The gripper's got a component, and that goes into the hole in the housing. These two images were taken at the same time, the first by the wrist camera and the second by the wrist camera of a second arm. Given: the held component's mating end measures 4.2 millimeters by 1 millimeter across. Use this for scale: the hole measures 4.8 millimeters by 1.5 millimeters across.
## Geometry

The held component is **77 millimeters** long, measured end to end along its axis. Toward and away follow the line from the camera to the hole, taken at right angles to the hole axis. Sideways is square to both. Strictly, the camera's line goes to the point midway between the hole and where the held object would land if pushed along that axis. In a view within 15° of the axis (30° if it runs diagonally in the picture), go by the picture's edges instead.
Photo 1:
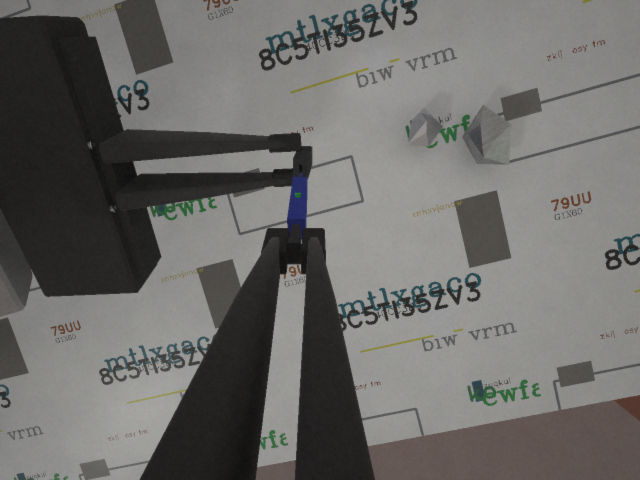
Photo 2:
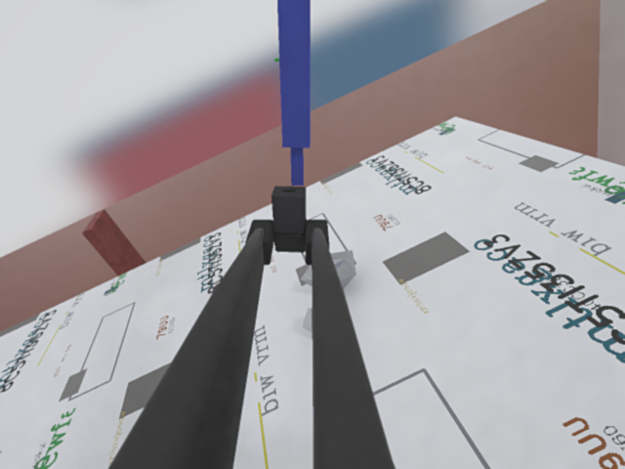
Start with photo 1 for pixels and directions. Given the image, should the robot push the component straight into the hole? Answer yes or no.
No. Swing the component's rear end 4.8° to the left, pivoting on its tip. Move the component 1.4 mm to the left and 2.7 mm toward the viewer. Then guide it straight in.
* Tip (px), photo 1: (301, 175)
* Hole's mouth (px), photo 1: (300, 168)
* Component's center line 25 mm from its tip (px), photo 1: (299, 194)
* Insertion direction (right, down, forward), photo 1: [0.08, -0.49, 0.87]
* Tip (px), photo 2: (297, 185)
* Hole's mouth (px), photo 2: (288, 190)
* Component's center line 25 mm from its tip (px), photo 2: (296, 108)
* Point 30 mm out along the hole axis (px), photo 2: (285, 99)
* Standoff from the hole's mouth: 2.0 mm
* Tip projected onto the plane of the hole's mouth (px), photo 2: (297, 190)
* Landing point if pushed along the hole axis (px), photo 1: (301, 174)
